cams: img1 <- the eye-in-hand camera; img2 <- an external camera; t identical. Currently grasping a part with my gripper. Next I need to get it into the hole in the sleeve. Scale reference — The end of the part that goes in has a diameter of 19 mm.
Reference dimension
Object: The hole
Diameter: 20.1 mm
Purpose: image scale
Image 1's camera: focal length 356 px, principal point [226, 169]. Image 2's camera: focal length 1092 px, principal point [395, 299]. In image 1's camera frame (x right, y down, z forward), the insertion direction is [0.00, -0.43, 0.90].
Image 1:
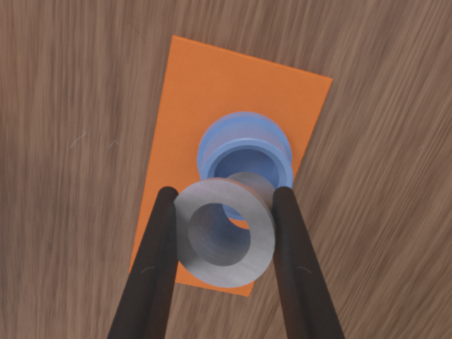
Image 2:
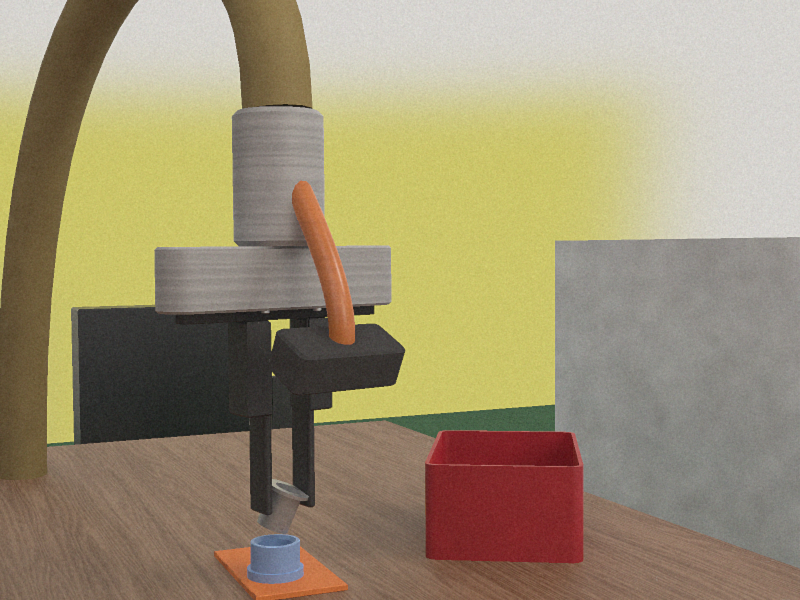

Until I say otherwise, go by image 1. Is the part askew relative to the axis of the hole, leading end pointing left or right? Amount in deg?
right, 17°

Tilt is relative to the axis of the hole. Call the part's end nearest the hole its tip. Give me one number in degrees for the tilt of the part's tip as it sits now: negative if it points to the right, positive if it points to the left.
-17°

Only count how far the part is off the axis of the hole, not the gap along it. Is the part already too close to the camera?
No

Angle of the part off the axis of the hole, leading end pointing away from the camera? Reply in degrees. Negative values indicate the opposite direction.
+15

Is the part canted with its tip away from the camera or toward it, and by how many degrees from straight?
Tip away from the camera, 15°
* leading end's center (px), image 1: [247, 204]
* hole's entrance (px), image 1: [246, 182]
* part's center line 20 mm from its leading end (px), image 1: [223, 229]
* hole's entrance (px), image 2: [275, 540]
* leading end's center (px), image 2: [272, 526]
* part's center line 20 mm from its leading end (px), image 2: [285, 494]
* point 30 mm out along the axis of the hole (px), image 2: [274, 488]
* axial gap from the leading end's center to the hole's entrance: 0.0073 m
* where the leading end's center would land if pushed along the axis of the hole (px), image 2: [272, 539]
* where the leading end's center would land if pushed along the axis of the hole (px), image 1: [245, 191]

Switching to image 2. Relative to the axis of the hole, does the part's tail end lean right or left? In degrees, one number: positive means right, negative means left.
+23

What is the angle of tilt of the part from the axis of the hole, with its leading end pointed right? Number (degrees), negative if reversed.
-23
